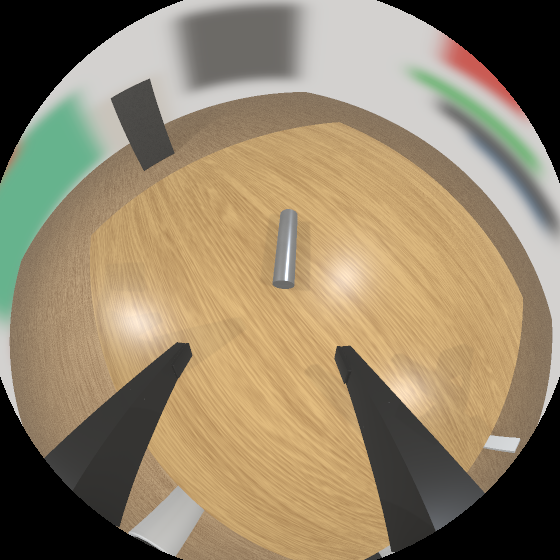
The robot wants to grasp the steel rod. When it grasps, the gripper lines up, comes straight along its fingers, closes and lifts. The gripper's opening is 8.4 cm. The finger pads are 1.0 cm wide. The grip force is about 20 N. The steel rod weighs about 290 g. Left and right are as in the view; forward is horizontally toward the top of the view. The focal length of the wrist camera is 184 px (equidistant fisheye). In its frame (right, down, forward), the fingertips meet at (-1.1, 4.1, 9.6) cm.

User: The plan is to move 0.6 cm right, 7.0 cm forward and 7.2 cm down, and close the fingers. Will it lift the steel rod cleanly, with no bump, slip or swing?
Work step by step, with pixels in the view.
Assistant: Open fingertips: (235, 285) and (315, 285)
Their height above the table: 0.8 cm
Way in: clear.
The fingers overlap it by 0.7 cm from their tips.
They meet a corner or a slope.
That's too steep for friction to hold.
Answer: No.

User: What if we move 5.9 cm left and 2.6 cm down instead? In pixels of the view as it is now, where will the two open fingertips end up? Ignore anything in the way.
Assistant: (145, 341) and (240, 353)

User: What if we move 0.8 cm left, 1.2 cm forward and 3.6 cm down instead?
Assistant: (203, 336) and (310, 339)

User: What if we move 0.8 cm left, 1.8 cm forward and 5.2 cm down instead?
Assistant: (211, 331) and (307, 333)

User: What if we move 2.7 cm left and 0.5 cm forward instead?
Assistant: (157, 336) and (287, 345)

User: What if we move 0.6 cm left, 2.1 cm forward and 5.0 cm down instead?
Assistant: (212, 328) and (310, 330)

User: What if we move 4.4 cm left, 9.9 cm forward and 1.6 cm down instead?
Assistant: (176, 234) and (265, 229)

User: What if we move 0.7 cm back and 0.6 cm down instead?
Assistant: (194, 360) and (332, 363)
